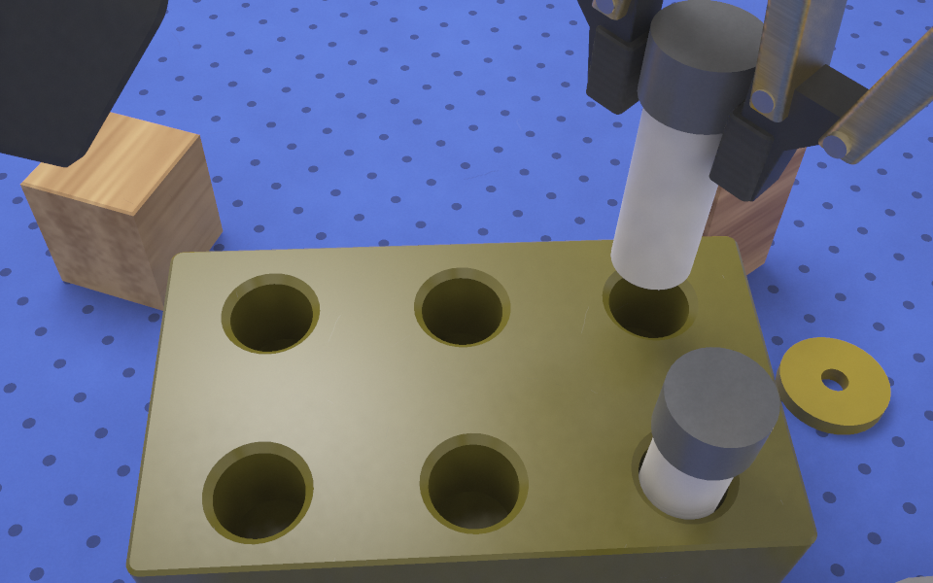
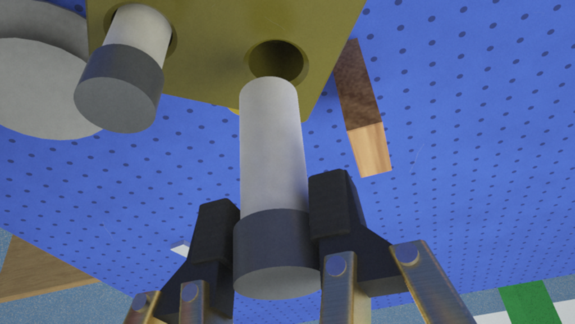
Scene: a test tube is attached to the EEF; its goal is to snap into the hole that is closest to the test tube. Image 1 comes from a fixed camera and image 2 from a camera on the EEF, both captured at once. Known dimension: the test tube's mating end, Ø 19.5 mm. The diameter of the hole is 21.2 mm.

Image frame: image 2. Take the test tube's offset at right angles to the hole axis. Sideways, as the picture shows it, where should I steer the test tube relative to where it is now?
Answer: Further right
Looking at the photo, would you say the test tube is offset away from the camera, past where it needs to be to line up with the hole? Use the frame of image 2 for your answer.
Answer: No
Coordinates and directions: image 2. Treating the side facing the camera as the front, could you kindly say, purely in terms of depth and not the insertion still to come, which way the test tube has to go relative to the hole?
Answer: Toward the back
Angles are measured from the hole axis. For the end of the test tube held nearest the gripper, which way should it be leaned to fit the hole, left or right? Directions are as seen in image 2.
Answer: left
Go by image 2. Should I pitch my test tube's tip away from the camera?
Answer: Yes.
